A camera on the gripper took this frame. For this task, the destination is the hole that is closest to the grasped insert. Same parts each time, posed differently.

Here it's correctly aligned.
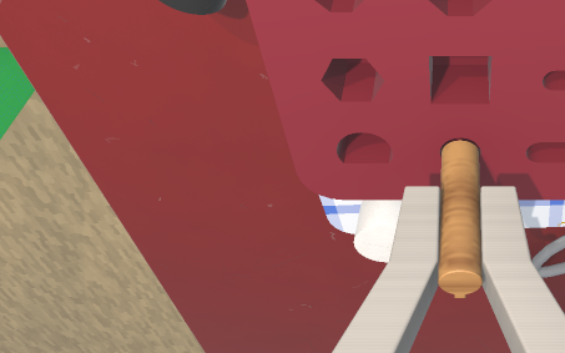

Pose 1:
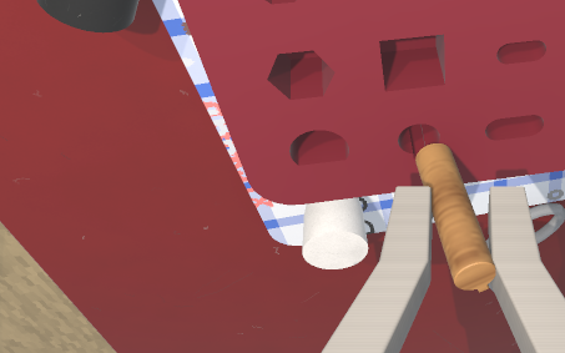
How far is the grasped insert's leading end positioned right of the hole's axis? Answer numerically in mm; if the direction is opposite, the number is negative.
2.3
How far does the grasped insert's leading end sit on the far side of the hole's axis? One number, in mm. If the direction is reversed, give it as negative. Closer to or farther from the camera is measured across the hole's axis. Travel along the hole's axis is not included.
5.0
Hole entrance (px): (418, 139)

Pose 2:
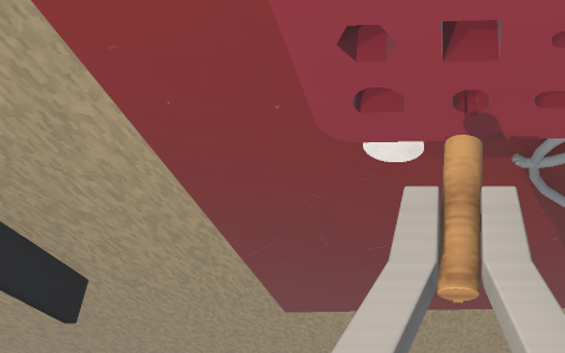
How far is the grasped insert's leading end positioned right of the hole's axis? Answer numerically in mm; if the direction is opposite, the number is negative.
-1.8
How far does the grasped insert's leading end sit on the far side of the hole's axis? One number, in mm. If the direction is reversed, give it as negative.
-2.8
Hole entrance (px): (471, 101)

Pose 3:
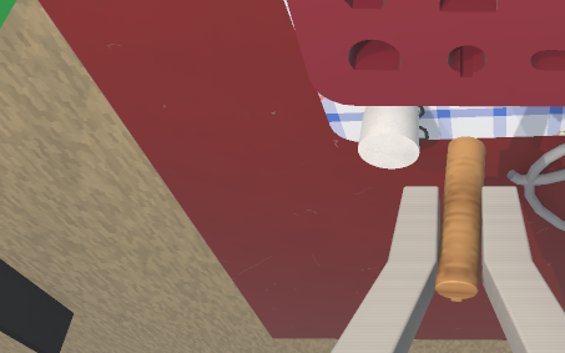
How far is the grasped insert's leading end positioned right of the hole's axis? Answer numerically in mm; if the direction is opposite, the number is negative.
-0.1
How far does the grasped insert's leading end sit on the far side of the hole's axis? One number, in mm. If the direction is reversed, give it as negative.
5.0
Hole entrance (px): (467, 59)

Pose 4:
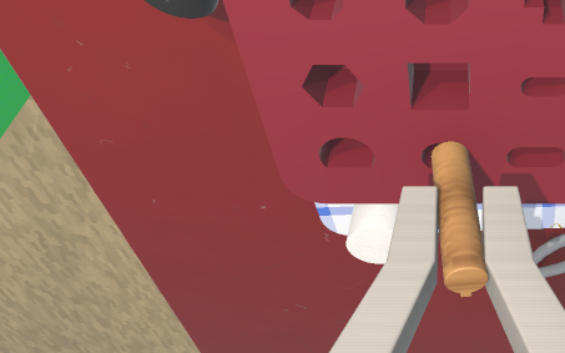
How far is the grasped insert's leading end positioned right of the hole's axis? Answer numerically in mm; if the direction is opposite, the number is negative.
1.7
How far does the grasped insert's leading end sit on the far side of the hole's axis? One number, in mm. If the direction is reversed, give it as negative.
-1.4
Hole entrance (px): (441, 157)

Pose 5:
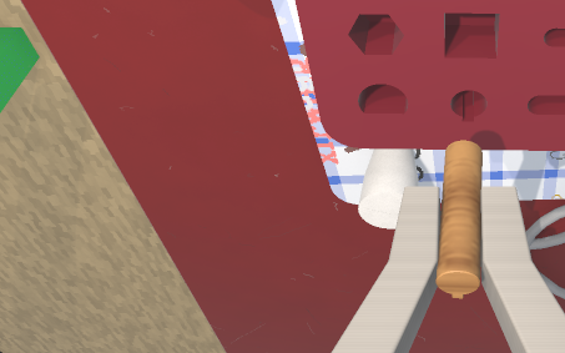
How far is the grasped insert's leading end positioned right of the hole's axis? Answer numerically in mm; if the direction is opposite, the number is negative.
-1.2
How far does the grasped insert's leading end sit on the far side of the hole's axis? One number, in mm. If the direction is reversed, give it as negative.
-3.9
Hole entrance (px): (468, 104)

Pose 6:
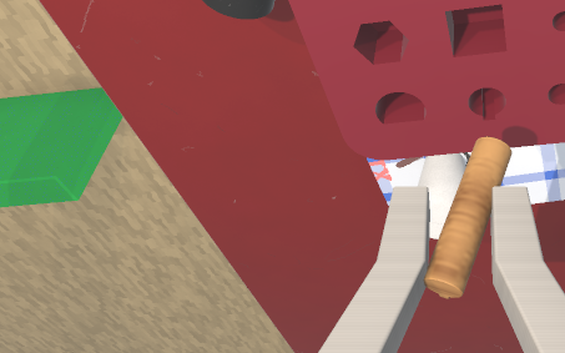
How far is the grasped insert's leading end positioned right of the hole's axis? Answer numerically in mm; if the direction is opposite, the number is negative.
1.0
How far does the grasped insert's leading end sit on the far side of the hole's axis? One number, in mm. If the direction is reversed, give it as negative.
-2.9
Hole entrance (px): (487, 102)
